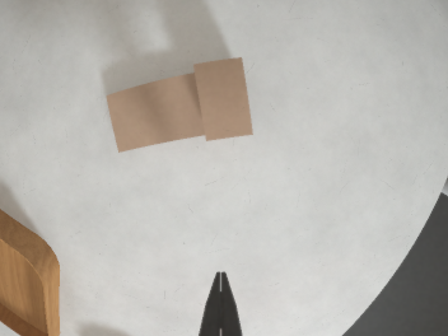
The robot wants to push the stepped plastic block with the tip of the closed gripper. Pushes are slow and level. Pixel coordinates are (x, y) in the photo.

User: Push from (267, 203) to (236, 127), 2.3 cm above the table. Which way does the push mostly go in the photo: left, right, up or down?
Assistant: up

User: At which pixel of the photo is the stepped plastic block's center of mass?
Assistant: (193, 104)

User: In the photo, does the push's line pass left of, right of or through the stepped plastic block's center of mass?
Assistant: Right of it

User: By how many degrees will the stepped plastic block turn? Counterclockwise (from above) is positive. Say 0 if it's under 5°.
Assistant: 10
